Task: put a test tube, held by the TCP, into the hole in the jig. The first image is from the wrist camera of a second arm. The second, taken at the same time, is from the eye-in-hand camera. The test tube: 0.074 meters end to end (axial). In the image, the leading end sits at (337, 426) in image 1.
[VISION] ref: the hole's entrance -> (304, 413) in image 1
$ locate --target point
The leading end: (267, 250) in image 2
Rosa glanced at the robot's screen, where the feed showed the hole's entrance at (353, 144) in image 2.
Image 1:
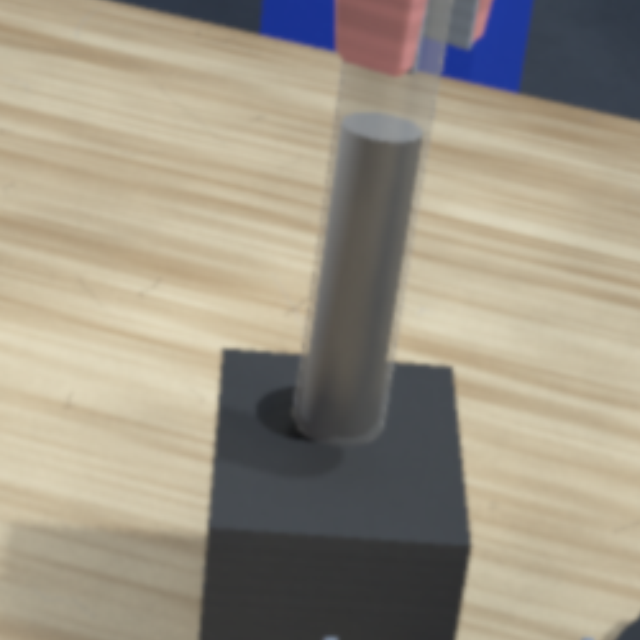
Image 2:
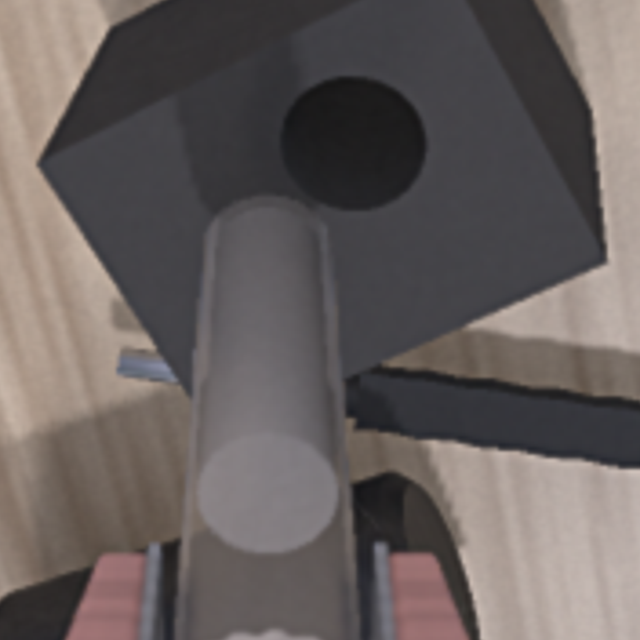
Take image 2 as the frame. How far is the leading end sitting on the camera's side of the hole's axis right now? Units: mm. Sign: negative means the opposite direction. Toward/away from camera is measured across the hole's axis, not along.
-9.6

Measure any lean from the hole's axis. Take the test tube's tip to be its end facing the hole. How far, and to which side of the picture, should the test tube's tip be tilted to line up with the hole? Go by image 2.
6° to the right

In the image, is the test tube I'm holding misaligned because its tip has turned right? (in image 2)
No

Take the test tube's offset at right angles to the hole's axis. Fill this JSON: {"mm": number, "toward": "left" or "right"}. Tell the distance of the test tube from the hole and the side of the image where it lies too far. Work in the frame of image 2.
{"mm": 5.5, "toward": "left"}

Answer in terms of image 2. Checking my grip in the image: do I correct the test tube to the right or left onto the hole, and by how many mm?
Right, 5.5 mm

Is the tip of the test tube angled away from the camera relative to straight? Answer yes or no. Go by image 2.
yes

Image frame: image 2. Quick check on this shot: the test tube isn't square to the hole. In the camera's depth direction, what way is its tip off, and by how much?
Away from the camera, 2°
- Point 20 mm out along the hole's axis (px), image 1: (319, 284)
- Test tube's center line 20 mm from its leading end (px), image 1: (358, 285)
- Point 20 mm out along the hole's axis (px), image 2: (335, 241)
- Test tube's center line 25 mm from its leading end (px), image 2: (267, 384)
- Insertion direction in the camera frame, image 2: [0.11, -0.45, 0.89]
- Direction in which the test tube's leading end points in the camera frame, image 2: [0.00, -0.43, 0.90]
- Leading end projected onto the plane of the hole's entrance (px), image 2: (274, 225)
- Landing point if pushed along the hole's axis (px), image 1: (333, 459)

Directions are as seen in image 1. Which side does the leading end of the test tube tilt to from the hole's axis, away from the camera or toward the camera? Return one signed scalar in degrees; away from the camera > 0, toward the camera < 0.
-6

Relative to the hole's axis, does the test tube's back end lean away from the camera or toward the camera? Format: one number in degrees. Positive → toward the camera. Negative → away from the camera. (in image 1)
-6
